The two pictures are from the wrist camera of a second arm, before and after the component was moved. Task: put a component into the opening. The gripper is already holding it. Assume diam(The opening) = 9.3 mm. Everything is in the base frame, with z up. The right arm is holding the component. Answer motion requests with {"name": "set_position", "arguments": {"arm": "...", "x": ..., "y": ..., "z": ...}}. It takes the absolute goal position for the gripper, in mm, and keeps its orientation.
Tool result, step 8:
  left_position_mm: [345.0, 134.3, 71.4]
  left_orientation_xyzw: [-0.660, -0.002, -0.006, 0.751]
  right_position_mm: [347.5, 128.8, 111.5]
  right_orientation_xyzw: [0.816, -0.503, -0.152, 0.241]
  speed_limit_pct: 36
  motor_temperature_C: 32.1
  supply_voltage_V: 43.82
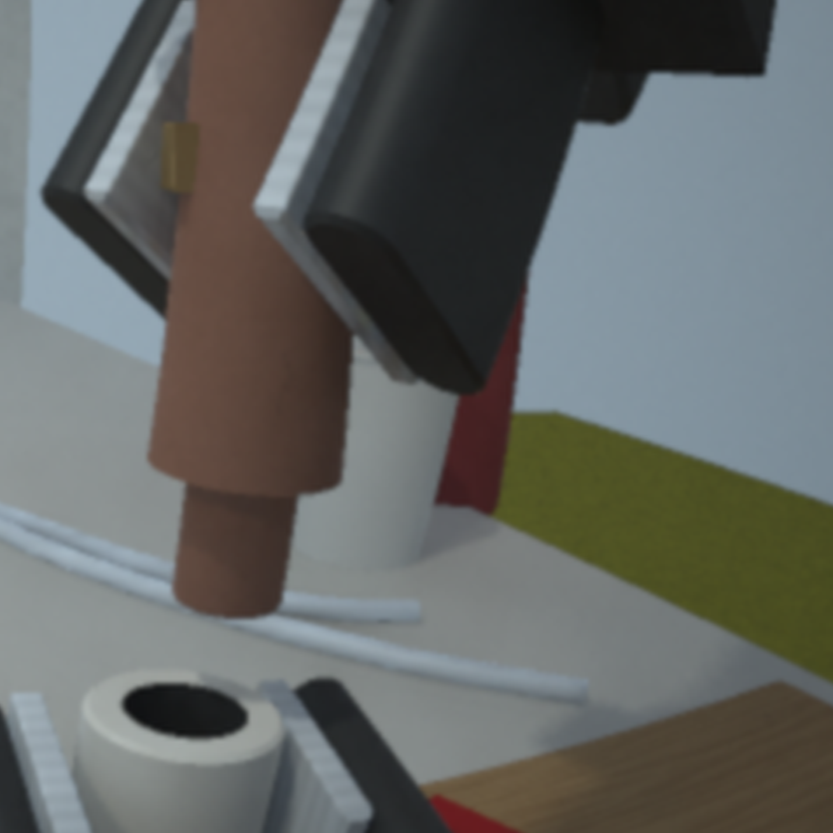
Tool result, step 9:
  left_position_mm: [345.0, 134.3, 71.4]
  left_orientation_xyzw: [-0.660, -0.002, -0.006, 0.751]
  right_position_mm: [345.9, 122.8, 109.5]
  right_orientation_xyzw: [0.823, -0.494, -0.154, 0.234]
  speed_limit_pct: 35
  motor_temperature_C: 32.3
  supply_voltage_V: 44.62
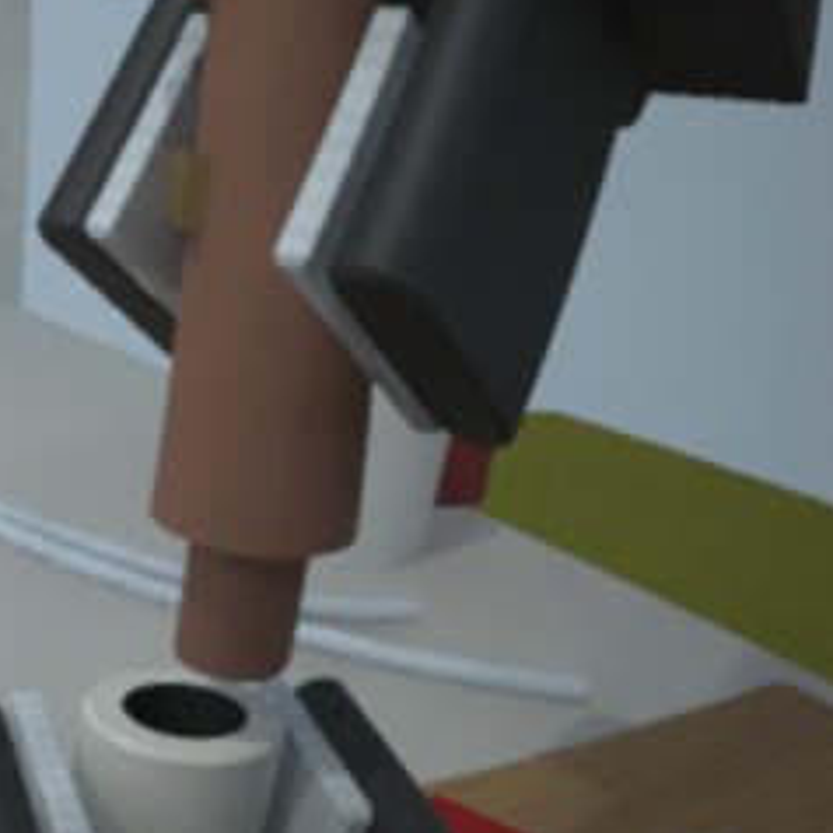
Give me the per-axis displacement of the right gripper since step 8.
[-1.6, -6.0, -2.0]
